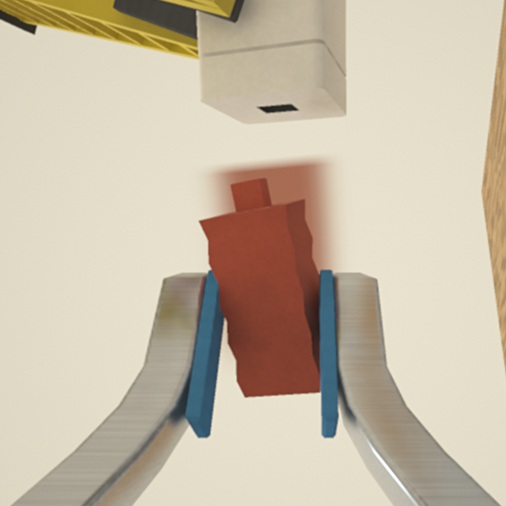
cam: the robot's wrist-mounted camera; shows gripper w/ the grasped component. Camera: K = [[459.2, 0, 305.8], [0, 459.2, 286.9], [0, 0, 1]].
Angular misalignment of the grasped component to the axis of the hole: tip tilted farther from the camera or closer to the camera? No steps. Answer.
closer
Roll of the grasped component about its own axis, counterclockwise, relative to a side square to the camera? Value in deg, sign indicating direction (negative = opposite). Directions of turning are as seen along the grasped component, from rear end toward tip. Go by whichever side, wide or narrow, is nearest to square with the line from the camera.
21
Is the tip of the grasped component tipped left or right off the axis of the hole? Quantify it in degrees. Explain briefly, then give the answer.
Tip at (248, 181)
30 mm back along its center line: (283, 349)
If it were straight, that would be at (253, 356)
The difference has a component of 30.2 px right
At about 5.67 px/mm, that's 30.2 / 5.67 = 5.3 mm
Its rear end leans asin(5.3 / 30) = 10° that way, so its tip points left
Final answer: left, 10°
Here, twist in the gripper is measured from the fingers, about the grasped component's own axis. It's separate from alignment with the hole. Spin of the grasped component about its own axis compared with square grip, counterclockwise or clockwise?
counterclockwise
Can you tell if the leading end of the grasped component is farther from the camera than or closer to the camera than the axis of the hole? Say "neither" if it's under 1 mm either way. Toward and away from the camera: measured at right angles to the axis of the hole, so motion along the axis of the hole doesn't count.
farther
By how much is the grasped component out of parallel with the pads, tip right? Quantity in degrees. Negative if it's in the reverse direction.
-11
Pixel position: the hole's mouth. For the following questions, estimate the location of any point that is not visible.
(278, 108)
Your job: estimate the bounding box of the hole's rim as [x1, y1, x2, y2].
[256, 103, 299, 113]
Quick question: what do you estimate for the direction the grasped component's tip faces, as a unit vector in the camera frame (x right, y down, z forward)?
[-0.19, -0.96, -0.21]
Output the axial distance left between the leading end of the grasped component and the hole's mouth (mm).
10.8 mm
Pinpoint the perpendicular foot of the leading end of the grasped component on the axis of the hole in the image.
(279, 179)
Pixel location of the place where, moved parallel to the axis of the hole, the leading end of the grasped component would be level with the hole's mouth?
(246, 112)
